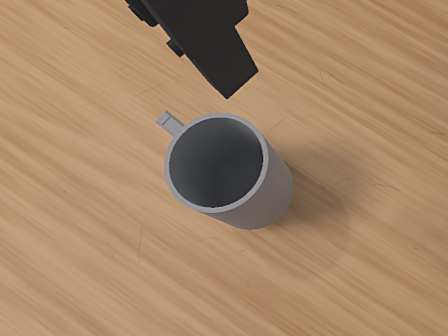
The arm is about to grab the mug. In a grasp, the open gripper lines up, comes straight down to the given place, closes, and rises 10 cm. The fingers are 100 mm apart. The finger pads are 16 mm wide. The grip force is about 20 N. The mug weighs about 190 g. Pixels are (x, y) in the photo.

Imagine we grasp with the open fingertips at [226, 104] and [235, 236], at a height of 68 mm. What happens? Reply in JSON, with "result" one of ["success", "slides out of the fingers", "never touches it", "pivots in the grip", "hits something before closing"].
{"result": "success"}
